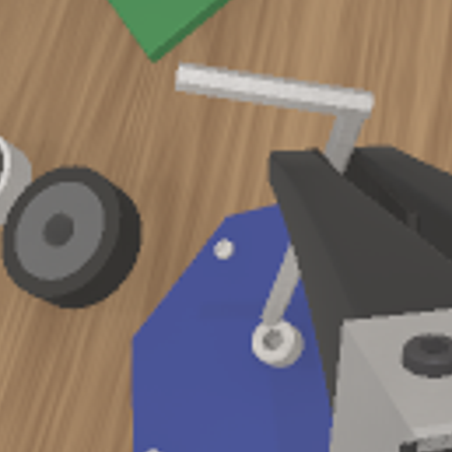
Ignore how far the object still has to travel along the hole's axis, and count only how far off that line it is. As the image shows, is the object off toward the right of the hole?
Yes

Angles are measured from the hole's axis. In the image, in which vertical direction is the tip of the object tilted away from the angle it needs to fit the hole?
Down

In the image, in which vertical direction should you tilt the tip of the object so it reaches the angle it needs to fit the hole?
Up

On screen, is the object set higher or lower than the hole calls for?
higher

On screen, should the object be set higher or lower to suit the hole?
lower

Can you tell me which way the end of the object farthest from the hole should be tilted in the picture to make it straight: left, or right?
Left

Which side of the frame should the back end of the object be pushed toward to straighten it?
Left

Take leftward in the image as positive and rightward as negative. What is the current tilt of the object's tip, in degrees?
31.3°
